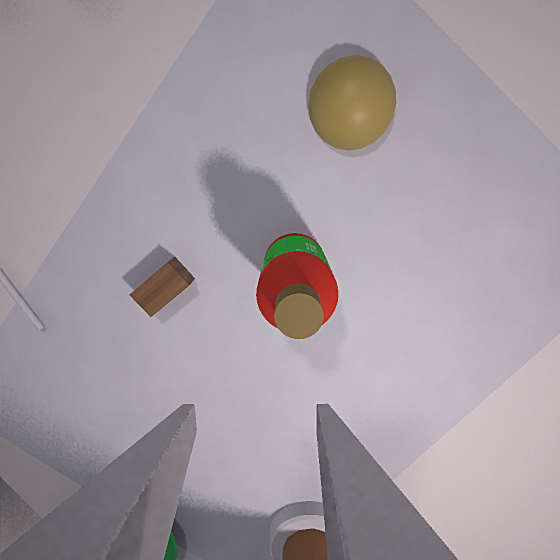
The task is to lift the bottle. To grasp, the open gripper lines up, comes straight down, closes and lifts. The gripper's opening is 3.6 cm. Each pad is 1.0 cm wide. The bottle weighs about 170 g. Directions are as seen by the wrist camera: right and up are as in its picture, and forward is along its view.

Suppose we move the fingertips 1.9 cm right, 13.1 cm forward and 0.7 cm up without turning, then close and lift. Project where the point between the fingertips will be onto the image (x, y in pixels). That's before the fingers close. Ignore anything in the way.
(297, 332)

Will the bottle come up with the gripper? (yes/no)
no
